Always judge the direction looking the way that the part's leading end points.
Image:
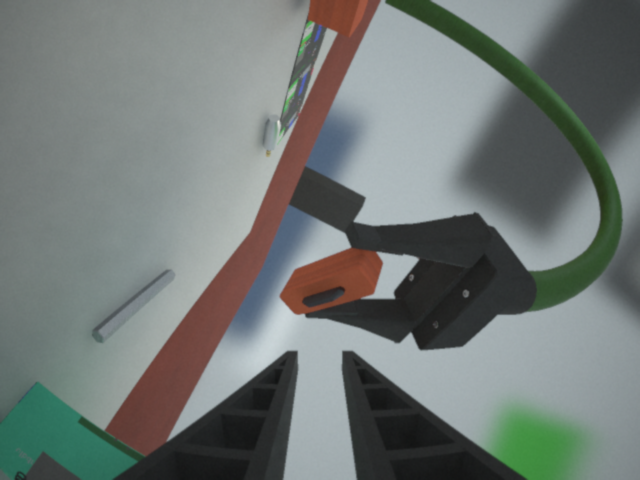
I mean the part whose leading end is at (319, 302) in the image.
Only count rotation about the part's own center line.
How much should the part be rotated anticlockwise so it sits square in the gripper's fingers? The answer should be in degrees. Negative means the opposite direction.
-30
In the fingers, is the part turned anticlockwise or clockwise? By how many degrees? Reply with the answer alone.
Anticlockwise, 30°
